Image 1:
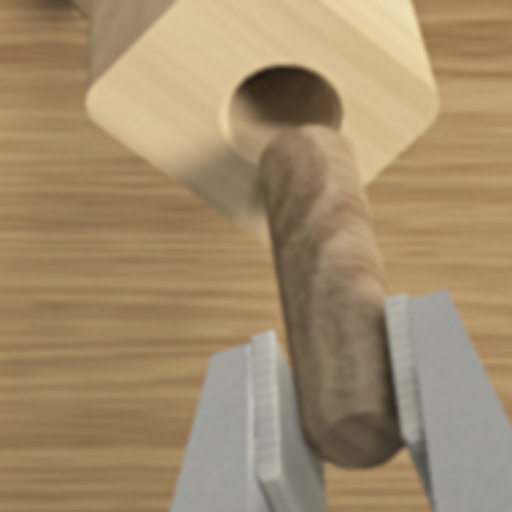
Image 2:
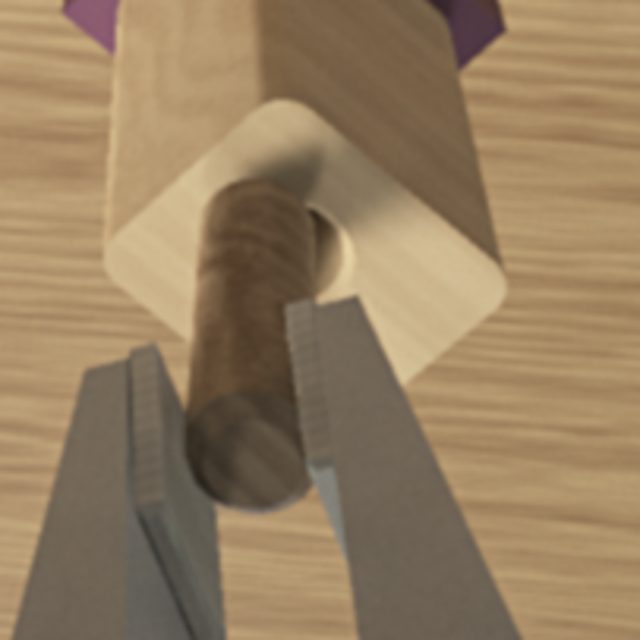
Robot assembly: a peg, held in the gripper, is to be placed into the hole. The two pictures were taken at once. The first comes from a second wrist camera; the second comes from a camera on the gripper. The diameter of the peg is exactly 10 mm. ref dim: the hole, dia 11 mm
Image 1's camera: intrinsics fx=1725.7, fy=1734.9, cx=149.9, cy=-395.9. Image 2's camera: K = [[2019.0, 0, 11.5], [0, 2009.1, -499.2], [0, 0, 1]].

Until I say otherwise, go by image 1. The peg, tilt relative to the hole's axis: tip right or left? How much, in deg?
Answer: 2° left
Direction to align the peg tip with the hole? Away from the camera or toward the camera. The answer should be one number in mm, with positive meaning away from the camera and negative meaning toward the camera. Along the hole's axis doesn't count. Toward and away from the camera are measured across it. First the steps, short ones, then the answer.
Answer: Image 1: tip at [305, 153], hole at [281, 116]
Image 2: tip at [256, 222], hole at [283, 259]
Let g be the gap along the axis, d the offset away from image 1's camera, and s the offset to the right in image 1
s ≈ 1.8 mm
In image 1 it looks 3.9 mm out along the axis: 0.59 g + 0.81 d - 0.01 s = 3.9
In image 2 it looks -3.1 mm out along the axis: 0.61 g - 0.79 d + 0.05 s = -3.1
Solving: g = 0.5 mm, d = 4.4 mm
Answer: -4.4
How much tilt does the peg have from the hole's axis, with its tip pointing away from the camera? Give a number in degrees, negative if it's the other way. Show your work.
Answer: If it were straight, the peg would be seen about 38° from end-on
It's seen about 45° from end-on
Its rear end leans 45 - 38 = 7° away from the camera, so its tip points toward the camera
Answer: -7
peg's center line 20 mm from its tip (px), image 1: [337, 312]
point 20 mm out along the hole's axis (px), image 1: [301, 252]
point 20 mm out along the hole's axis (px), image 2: [294, 421]
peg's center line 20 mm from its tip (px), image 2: [254, 355]
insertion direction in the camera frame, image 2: [0.08, -0.29, 0.95]
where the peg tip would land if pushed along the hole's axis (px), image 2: [256, 218]
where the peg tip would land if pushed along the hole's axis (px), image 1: [305, 150]
